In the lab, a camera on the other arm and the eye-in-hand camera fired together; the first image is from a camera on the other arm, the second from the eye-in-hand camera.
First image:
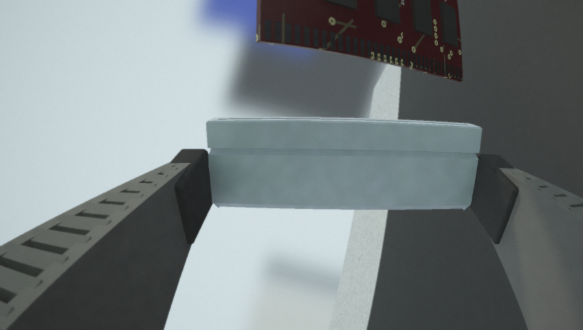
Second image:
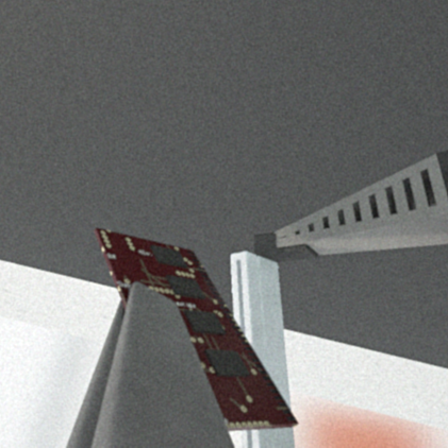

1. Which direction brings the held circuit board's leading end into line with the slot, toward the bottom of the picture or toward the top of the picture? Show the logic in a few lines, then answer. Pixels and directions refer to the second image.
Leading end at [235, 323], slot at [244, 356]
Gap along the axis ≈ 14.2 mm
Pushed straight in, it lands at [259, 328]
Its miss has a component of 30.4 px toward the top of the picture
Scale that way ≈ 3.09 px/mm
Offset = 30.4 / 3.09 = 9.8 mm
Answer: Down
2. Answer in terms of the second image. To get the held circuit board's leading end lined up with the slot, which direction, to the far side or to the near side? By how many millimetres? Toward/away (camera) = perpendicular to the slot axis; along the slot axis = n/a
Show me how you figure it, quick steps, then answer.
The second image: leading end at [235, 323], slot at [244, 356]
The first image: leading end at [391, 64], slot at [349, 119]
Let g be the gap along the axis, d the offset away from the second image's camera, and s the offset downward in the second image
s ≈ -9.8 mm
In the second image it looks 3.0 mm out along the axis: 0.55 g + 0.84 d + 0.04 s = 3.0
In the first image it looks 13.4 mm out along the axis: 0.99 g + 0.13 d + 0.01 s = 13.4
Solving: g = 14.3 mm, d = -5.3 mm
Answer: 5.3 mm to the far side
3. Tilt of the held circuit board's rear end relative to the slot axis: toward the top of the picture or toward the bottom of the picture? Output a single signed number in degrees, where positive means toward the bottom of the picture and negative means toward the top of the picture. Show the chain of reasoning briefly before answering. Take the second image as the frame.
Leading end at [235, 323]
20 mm back along its center line: [189, 317]
If it were straight, that would be at [196, 316]
The difference has a component of 2.5 px toward the bottom of the picture
At about 3.54 px/mm, that's 2.5 / 3.54 = 0.7 mm
Its rear end leans asin(0.7 / 20) = 2° that way, so its leading end points toward the top of the picture
Answer: +2
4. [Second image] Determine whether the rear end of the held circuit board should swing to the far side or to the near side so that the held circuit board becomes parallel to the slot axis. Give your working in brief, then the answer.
Leading end at [235, 323]
20 mm back along its center line: [189, 317]
If it were straight, that would be at [196, 316]
The difference has a component of 7.4 px to the far side
At about 2.66 px/mm, that's 7.4 / 2.66 = 2.8 mm
Its rear end leans asin(2.8 / 20) = 8° that way, so its leading end points to the near side
Answer: Near side
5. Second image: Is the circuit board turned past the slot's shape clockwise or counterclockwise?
counterclockwise
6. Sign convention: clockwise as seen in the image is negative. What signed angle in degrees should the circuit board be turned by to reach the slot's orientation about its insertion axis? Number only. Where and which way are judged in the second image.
-35
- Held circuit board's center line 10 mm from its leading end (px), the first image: [390, 23]
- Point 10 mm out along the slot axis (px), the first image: [350, 80]
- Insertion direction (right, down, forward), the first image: [0.00, 0.96, 0.29]
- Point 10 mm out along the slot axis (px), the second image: [227, 354]
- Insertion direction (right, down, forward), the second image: [0.70, 0.31, 0.65]
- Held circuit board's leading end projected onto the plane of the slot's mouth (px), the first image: [389, 124]
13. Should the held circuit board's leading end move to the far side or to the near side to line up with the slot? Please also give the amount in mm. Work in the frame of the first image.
5.1 mm to the far side
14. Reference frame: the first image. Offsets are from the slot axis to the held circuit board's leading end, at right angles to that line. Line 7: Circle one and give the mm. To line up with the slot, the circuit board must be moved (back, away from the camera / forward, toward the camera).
Back, away from the camera, 5.1 mm
